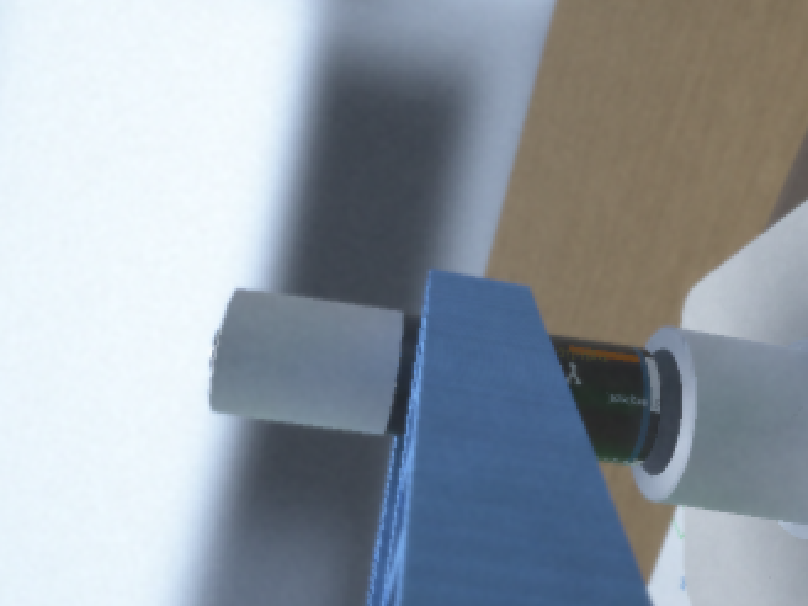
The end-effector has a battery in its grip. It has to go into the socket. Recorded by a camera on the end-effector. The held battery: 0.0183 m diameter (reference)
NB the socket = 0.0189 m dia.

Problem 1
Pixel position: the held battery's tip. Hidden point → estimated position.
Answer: (639, 405)
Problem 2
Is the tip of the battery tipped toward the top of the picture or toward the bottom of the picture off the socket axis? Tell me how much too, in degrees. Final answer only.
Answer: Up, 1 deg
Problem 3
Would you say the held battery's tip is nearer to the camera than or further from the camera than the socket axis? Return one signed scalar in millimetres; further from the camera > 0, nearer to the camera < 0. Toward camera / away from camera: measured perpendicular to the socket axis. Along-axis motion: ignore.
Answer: 5.0
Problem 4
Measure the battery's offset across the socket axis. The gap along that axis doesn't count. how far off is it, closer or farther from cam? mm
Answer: farther, 5.0 mm
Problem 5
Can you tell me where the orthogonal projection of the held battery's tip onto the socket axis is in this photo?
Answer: (650, 409)
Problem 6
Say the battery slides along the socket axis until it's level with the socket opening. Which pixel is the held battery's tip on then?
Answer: (645, 406)
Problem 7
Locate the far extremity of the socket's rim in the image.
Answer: (634, 407)
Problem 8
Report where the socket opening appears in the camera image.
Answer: (656, 410)
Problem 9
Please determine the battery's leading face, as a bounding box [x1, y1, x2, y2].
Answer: [618, 348, 663, 466]
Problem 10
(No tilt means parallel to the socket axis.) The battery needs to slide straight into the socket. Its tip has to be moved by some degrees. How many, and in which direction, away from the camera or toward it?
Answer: 2 degrees, toward the camera.
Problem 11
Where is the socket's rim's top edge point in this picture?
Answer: (662, 348)
